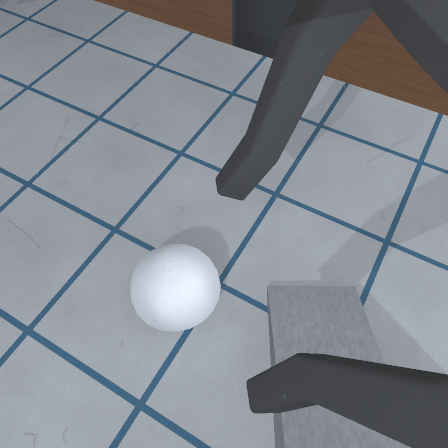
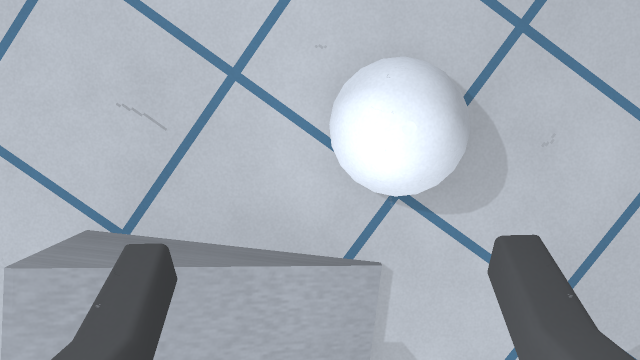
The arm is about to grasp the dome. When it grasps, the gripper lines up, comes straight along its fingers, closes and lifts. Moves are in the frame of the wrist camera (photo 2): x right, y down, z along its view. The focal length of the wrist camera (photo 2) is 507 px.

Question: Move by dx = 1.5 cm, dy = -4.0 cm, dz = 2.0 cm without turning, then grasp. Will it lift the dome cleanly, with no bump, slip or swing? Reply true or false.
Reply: false

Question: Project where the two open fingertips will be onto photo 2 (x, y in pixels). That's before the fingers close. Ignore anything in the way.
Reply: (259, 82) and (525, 74)

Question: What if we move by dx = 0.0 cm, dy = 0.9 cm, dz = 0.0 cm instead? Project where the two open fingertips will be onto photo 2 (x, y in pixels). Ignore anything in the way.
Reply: (173, 308) and (490, 301)

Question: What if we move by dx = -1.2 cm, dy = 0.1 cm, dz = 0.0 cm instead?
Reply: (112, 267) and (429, 260)
